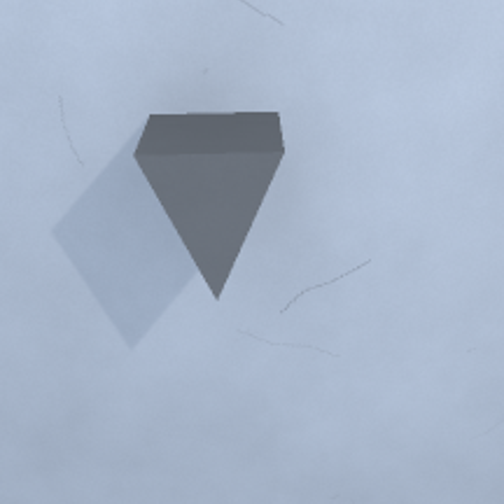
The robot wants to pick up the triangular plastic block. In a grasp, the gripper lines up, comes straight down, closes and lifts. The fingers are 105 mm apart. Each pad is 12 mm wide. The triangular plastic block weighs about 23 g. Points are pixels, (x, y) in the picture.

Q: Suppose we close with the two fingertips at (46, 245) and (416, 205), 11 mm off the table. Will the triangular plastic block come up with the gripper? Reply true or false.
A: true
